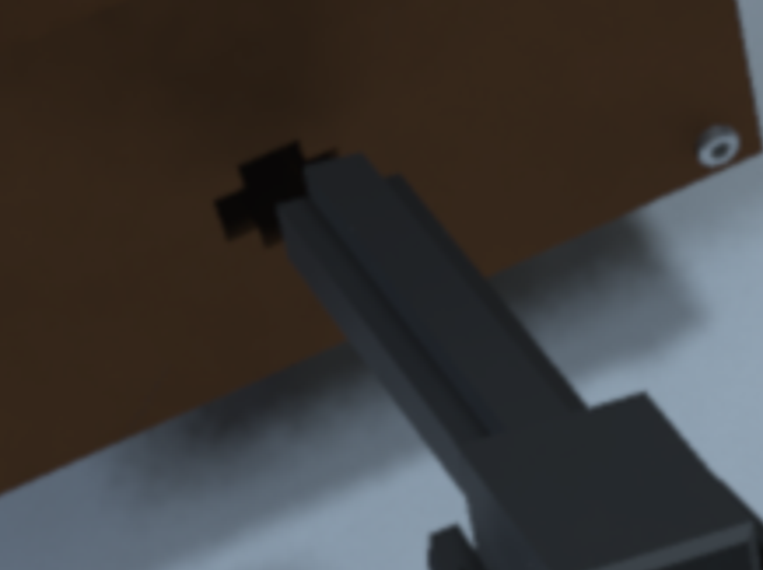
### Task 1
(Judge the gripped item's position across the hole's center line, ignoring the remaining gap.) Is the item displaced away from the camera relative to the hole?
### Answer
No
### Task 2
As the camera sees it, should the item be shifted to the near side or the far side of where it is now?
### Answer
the far side
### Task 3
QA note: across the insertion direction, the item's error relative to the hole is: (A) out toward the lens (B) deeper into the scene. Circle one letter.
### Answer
A
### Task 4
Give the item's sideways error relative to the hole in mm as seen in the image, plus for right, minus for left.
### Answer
+4.0 mm
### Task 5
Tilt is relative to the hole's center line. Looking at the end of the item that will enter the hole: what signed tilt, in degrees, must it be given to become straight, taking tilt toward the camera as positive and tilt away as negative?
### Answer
20°
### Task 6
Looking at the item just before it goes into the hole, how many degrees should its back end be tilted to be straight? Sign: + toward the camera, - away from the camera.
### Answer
-20°
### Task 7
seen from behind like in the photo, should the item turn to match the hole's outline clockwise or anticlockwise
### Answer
anticlockwise
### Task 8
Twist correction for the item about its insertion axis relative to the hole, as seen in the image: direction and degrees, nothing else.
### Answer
counterclockwise 10°
